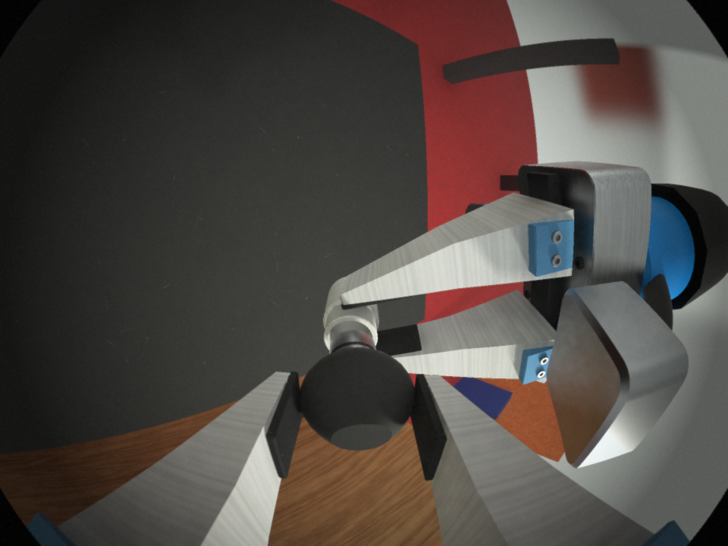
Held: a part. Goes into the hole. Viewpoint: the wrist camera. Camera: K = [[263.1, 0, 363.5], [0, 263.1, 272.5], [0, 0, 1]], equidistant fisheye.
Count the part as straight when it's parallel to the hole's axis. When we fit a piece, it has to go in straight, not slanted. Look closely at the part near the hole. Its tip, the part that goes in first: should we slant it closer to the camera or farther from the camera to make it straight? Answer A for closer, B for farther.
B
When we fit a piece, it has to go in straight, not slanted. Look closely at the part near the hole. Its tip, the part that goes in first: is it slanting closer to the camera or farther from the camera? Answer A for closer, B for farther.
A
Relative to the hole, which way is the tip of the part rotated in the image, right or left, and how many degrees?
Left, 5 degrees
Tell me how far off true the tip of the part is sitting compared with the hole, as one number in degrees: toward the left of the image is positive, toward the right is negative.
5°
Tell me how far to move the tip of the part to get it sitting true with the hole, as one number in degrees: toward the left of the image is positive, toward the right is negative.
-5°
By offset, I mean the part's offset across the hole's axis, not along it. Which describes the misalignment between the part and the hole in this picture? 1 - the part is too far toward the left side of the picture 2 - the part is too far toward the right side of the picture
2
